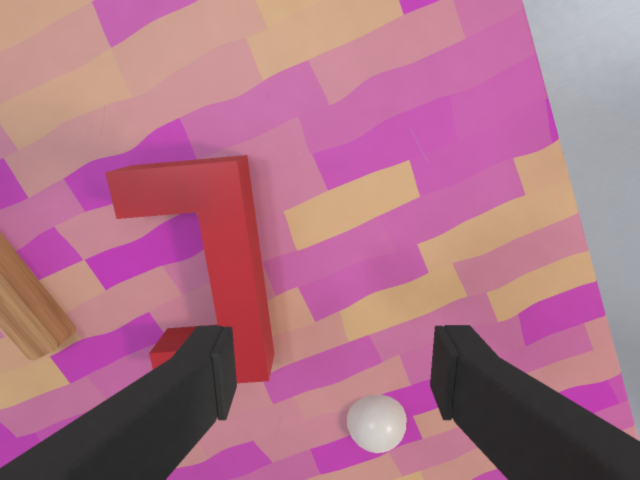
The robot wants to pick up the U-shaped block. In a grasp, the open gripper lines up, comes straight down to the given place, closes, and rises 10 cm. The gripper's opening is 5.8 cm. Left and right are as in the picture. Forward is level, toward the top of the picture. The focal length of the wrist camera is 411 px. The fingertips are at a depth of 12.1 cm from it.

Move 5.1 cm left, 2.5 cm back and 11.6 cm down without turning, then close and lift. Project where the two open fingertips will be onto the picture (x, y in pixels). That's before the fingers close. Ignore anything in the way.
(192, 280) and (291, 279)

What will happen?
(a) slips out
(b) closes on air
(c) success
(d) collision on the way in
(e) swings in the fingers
c
